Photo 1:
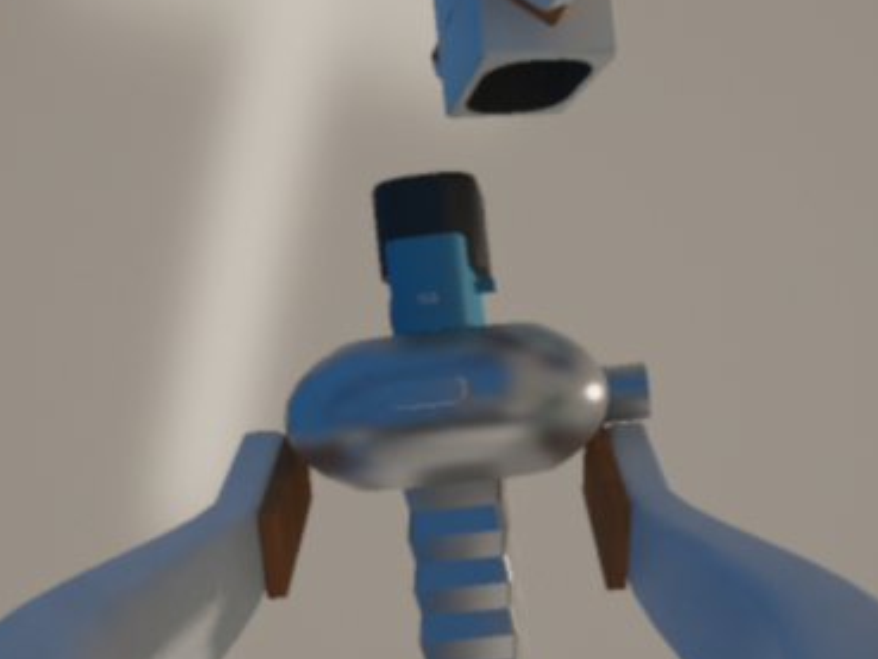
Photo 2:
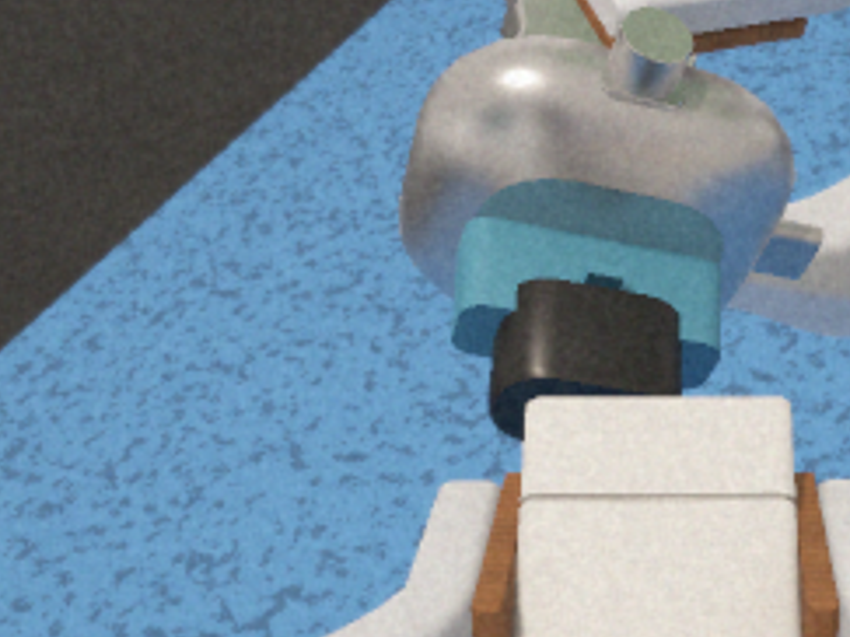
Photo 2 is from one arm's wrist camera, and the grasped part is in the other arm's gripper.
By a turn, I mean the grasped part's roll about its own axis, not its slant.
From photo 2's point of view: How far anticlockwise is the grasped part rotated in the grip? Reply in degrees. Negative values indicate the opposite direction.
-6

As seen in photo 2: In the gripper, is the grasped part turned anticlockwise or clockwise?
clockwise

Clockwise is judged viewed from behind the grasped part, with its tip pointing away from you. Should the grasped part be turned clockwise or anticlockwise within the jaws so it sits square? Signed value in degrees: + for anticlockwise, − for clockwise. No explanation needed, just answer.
-6

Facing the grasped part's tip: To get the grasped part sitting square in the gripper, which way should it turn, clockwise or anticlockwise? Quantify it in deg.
anticlockwise, 6°
